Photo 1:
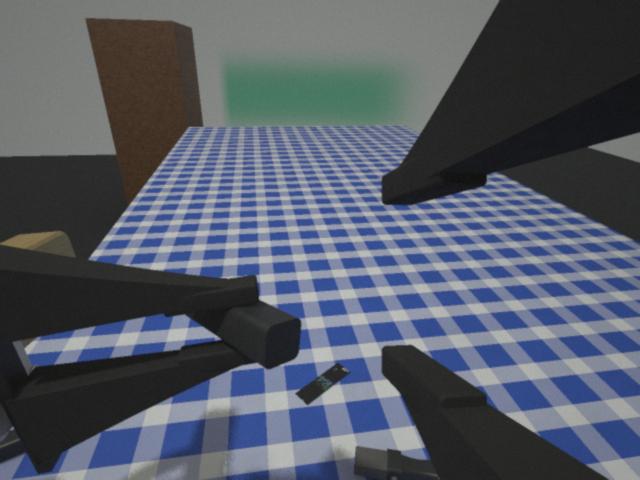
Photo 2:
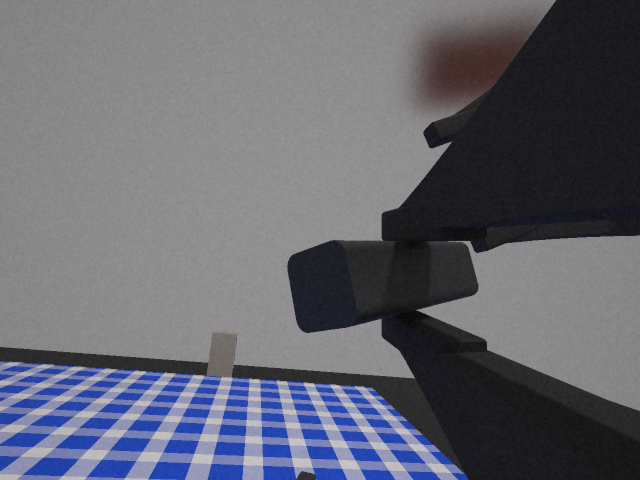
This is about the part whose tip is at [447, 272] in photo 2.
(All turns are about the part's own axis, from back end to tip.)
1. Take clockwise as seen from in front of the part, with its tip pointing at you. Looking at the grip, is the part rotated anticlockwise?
no

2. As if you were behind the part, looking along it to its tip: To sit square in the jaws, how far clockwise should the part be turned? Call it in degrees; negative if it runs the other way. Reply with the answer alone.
14.9

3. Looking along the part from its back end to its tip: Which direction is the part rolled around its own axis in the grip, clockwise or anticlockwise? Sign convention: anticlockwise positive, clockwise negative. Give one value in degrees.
14.9

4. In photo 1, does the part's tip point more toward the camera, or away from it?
toward
